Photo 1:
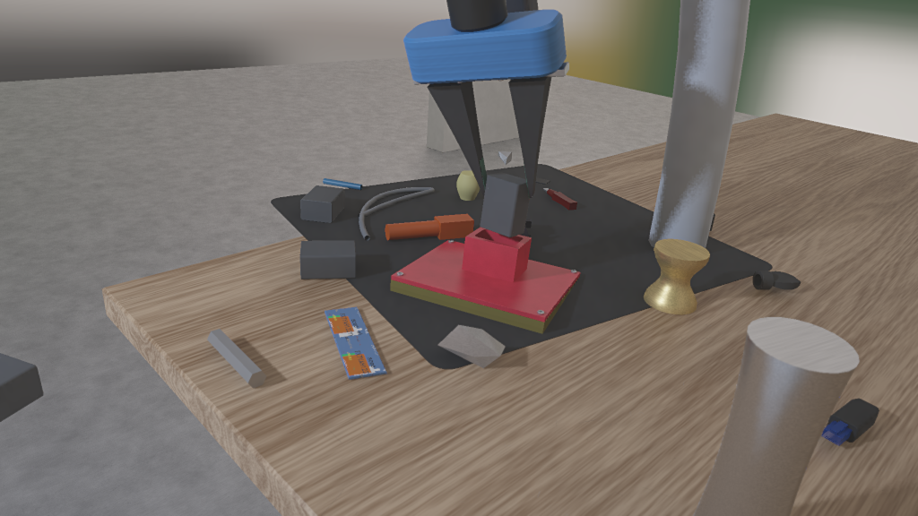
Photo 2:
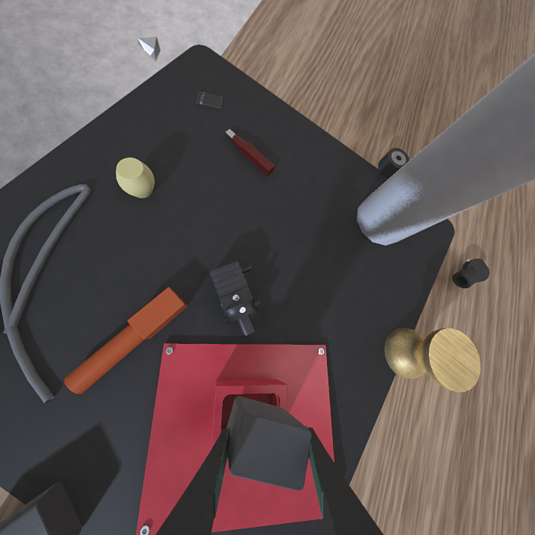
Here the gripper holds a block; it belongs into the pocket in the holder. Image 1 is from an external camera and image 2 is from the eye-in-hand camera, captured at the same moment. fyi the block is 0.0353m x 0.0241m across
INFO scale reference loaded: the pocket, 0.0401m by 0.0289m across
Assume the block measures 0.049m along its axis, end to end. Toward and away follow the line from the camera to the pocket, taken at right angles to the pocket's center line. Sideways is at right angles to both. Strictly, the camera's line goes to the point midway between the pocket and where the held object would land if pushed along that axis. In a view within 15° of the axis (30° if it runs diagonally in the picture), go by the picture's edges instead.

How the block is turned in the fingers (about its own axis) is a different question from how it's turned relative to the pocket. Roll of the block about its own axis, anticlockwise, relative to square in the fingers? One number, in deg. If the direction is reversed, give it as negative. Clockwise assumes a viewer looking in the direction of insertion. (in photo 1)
-15

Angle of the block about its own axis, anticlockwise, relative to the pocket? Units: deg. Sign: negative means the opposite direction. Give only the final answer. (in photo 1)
-15

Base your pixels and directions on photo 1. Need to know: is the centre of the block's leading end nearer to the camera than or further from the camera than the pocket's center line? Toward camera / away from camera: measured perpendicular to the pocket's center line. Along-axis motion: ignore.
nearer

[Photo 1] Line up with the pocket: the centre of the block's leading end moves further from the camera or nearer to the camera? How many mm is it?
further, 1.6 mm

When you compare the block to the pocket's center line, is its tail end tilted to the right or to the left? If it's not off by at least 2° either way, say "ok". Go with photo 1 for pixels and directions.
ok

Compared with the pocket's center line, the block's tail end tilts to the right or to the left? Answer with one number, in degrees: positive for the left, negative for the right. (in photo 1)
-1
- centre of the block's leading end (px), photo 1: (501, 229)
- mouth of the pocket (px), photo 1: (499, 237)
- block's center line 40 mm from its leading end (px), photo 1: (508, 187)
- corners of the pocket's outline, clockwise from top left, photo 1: (473, 236), (484, 228), (524, 237), (514, 246)
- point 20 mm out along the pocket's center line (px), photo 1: (501, 216)
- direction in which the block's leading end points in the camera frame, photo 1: [-0.13, 0.93, 0.35]
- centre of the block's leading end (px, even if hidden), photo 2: (256, 422)
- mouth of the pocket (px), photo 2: (251, 417)
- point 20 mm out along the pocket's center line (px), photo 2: (255, 426)
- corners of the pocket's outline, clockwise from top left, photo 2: (223, 394), (280, 393), (280, 441), (220, 445)
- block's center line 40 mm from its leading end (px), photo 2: (268, 444)
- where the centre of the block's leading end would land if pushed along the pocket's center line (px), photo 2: (254, 419)
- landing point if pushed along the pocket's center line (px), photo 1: (500, 237)

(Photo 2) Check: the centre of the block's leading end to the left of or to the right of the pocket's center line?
right
